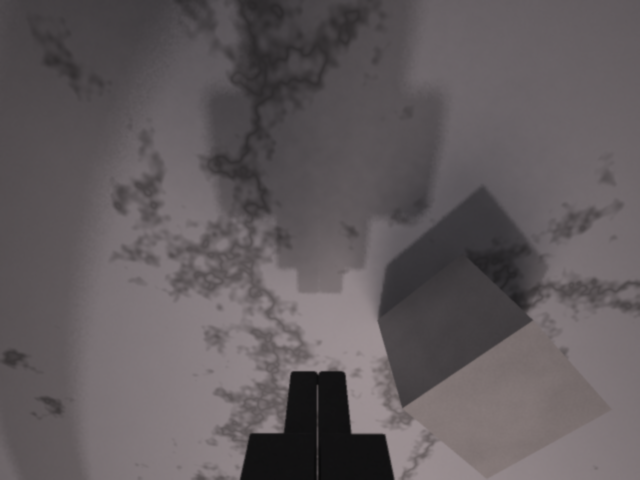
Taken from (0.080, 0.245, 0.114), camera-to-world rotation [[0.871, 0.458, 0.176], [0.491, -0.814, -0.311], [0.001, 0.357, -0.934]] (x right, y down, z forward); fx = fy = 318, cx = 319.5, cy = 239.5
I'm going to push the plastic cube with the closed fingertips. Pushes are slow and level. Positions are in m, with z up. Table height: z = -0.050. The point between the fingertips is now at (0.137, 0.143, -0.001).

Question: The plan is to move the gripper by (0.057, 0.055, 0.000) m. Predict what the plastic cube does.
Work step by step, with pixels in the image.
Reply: The push goes from (317, 384) to (488, 350).
In the image, it goes mostly right.
The center of mass is at (473, 356). Projected to the push's height, it's at (490, 383).
The push's line passes above the center of mass.
Pushing right, above the center of mass, turns it clockwise.
Answer: It slides, and turns clockwise by about 25° (seen from above).

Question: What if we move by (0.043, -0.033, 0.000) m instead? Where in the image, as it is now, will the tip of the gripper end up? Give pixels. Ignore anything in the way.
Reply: (359, 458)

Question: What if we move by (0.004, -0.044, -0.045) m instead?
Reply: (290, 378)

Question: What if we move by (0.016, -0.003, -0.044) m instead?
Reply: (338, 341)

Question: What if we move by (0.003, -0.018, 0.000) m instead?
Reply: (305, 411)

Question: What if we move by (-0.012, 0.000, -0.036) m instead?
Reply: (300, 326)

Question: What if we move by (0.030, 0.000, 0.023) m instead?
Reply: (380, 455)

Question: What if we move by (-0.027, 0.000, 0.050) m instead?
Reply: (241, 477)
